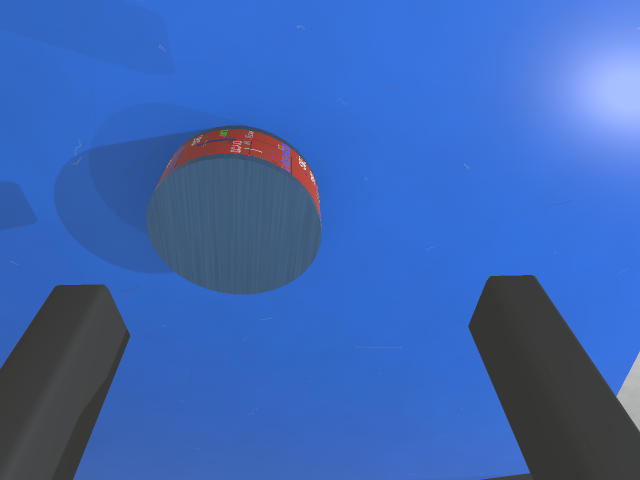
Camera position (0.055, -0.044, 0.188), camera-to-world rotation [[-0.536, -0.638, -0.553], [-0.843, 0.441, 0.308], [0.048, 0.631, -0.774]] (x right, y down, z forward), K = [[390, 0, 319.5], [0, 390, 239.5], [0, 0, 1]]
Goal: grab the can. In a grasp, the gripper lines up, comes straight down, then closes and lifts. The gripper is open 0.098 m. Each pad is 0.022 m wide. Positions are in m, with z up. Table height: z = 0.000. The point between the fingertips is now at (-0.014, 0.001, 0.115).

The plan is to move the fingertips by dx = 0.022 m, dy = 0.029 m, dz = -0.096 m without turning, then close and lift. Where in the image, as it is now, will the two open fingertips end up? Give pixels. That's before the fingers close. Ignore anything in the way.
(111, 145) and (327, 144)

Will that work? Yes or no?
No

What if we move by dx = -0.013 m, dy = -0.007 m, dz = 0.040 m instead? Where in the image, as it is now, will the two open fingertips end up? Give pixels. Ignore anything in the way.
(128, 478) and (587, 458)

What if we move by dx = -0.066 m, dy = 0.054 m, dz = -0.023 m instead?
(177, 395) and (390, 388)
